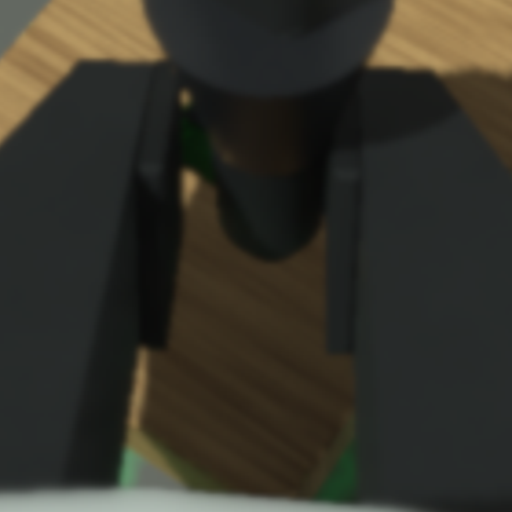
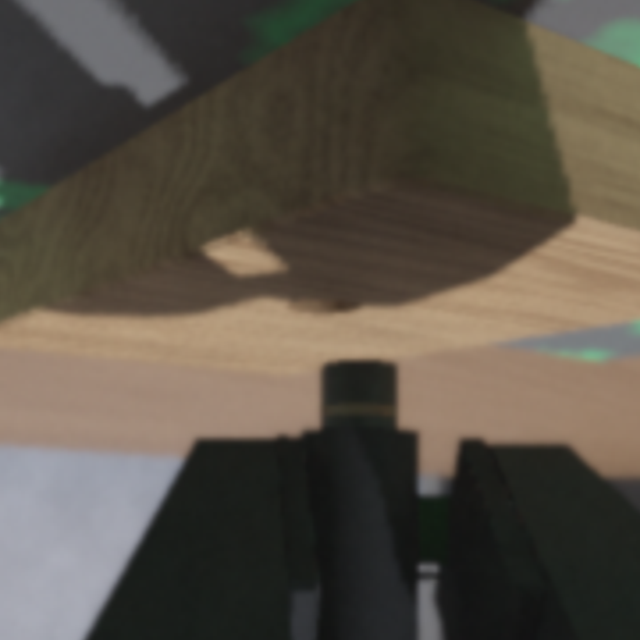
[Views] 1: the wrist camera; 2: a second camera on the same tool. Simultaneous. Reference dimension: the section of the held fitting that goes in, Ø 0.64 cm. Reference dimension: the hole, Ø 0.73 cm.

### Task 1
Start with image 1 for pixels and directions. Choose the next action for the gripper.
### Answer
Shift the held fitting 1.8 mm right and 14.0 mm away from the camera. Then guide it straight in.
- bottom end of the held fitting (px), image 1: (271, 232)
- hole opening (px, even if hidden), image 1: (290, 132)
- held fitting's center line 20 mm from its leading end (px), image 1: (270, 139)
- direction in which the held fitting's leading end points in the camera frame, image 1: [-0.03, 0.43, 0.90]
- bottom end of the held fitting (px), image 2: (359, 364)
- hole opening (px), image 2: (323, 307)
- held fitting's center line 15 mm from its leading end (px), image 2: (358, 547)
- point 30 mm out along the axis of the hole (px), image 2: (320, 620)
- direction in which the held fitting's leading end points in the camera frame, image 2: [0.02, -1.00, 0.07]
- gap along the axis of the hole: 7.4 mm
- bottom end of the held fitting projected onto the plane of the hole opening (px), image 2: (360, 275)
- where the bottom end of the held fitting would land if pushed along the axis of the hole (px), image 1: (271, 261)

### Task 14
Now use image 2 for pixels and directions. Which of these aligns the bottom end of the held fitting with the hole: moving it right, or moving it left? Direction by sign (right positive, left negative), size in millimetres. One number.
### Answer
-3.3

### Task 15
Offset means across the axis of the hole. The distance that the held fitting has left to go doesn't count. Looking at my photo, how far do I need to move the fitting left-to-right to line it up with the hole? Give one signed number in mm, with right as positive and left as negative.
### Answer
-3.3 mm
